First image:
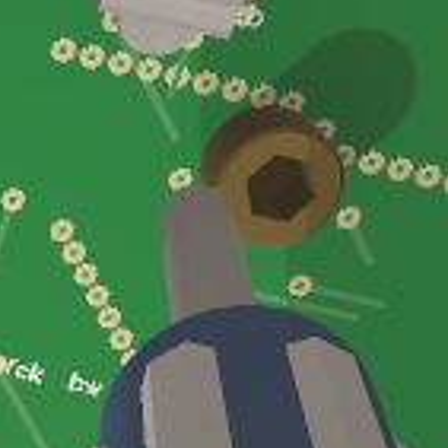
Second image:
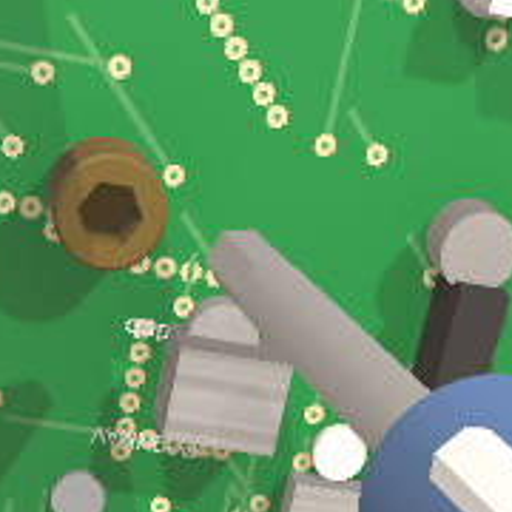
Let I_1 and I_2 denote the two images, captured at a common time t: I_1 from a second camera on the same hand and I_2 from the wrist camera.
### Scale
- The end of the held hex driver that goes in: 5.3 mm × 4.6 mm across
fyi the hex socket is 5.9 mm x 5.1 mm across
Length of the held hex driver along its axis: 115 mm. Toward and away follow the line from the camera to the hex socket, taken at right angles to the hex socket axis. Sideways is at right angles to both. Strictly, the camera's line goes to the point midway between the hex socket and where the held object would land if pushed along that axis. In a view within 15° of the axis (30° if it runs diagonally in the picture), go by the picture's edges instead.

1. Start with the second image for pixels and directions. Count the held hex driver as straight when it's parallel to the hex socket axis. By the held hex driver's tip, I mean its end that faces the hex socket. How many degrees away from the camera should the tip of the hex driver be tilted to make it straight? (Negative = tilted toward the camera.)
5°
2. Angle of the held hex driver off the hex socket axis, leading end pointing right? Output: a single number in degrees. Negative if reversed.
-6
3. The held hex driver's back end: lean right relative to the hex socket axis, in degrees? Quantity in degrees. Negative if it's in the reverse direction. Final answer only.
6
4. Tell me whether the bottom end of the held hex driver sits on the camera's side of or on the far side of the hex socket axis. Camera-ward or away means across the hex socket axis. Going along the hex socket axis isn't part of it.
far side
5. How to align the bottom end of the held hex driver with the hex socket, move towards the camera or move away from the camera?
towards
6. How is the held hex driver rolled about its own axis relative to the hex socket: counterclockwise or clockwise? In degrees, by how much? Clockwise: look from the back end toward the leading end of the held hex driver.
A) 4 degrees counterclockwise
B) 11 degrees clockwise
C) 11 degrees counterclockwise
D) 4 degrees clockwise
C
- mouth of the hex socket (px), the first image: (281, 188)
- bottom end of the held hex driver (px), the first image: (195, 215)
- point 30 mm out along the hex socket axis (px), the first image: (375, 306)
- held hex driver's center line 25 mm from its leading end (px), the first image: (212, 307)
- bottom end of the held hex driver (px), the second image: (235, 258)
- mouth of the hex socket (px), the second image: (110, 214)
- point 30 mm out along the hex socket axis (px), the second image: (151, 312)
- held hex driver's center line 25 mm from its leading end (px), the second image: (336, 357)
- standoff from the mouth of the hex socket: 12.0 mm
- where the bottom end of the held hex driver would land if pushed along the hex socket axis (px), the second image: (214, 222)
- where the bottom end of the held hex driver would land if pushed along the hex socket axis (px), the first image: (168, 173)
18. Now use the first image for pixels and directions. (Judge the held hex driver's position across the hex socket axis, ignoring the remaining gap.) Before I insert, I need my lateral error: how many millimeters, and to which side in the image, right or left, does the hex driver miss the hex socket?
9.0 mm, left
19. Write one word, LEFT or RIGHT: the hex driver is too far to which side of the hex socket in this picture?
LEFT
